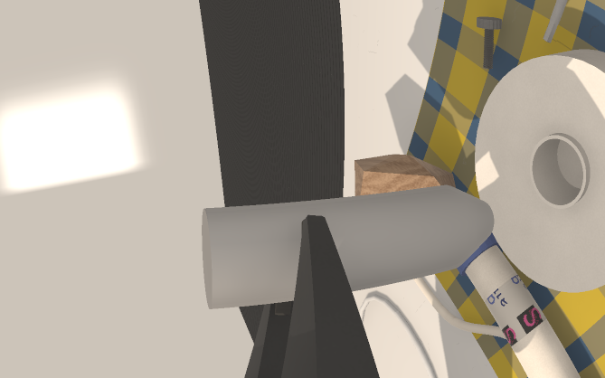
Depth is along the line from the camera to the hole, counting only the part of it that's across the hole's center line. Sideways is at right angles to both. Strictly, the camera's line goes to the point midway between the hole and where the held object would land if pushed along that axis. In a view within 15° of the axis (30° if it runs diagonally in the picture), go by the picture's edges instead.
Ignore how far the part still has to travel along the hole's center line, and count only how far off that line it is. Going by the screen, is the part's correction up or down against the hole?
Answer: The correction is up on the screen.
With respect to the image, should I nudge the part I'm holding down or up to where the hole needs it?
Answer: up
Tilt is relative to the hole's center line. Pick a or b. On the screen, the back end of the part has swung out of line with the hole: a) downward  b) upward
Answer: b
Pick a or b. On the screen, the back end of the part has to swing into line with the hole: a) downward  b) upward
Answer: a
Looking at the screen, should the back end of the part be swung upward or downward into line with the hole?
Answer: downward
